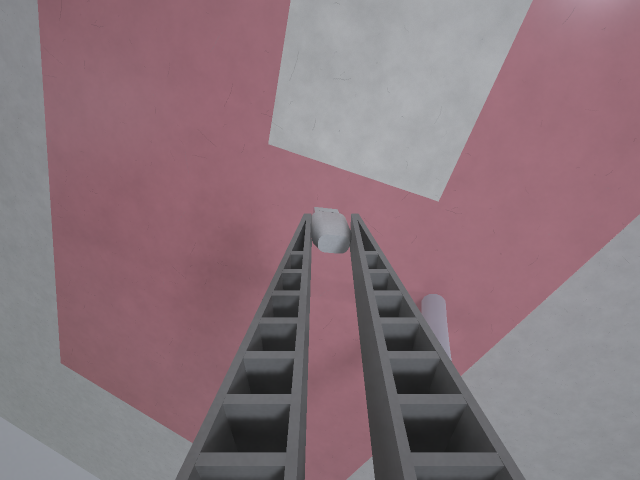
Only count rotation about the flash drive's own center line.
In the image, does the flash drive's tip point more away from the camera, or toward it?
Away
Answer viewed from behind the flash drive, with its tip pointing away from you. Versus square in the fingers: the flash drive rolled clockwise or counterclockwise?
Clockwise
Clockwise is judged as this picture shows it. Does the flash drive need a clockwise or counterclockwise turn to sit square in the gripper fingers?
Counterclockwise
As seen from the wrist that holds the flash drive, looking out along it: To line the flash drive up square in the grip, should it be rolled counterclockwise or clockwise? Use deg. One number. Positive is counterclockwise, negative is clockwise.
9
